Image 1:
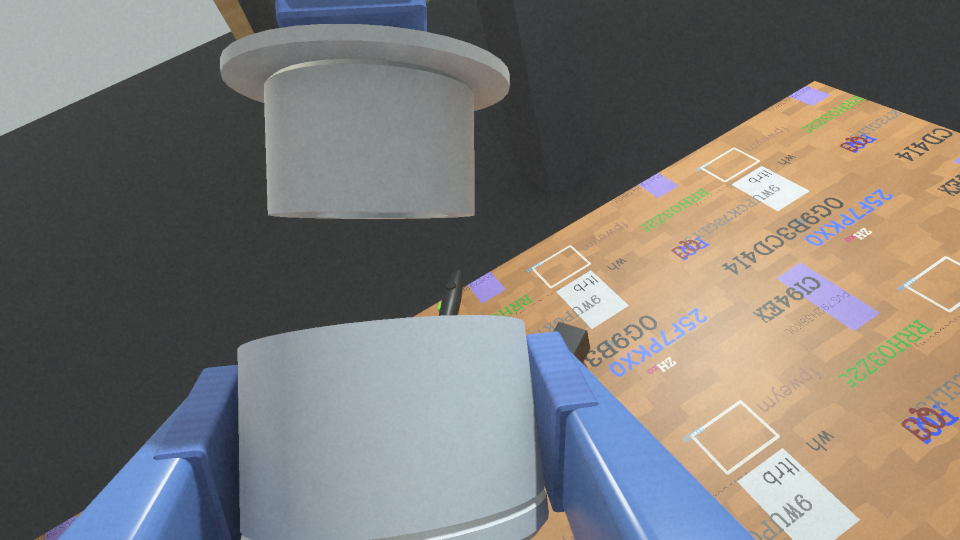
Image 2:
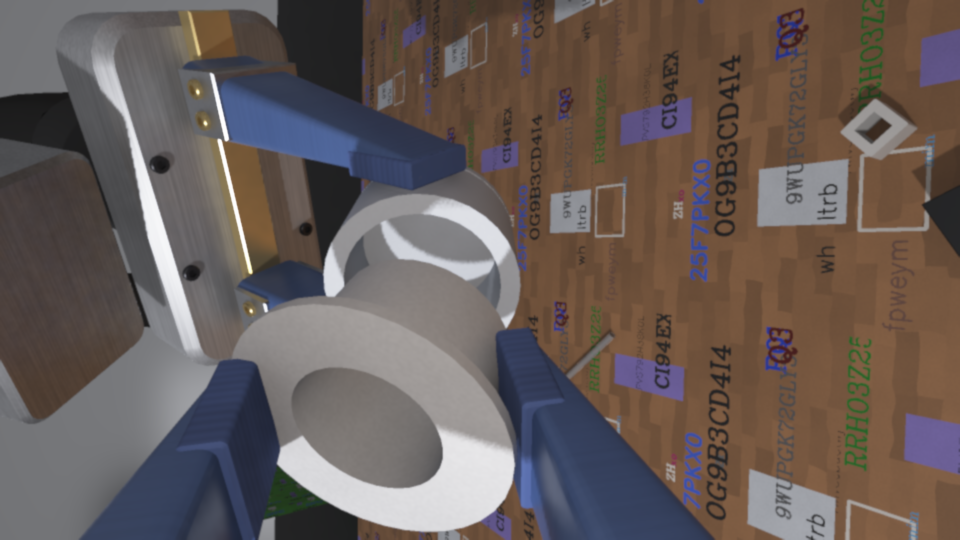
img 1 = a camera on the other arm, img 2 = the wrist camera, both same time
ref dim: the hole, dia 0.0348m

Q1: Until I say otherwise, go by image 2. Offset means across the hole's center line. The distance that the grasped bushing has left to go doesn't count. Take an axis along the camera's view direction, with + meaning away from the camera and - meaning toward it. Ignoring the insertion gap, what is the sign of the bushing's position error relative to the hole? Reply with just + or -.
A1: -

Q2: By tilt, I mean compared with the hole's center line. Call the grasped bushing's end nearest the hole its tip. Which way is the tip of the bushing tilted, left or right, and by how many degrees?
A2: Right, 15 degrees

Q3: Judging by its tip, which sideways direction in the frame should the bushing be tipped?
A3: Left

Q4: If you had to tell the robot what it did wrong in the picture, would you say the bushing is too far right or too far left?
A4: I'd say it's too far right.

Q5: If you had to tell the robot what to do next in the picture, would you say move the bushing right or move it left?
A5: I'd say move it left.

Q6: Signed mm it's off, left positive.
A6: -1.6 mm

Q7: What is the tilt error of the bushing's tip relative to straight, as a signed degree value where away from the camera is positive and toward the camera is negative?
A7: -8°

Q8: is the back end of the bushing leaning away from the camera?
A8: yes
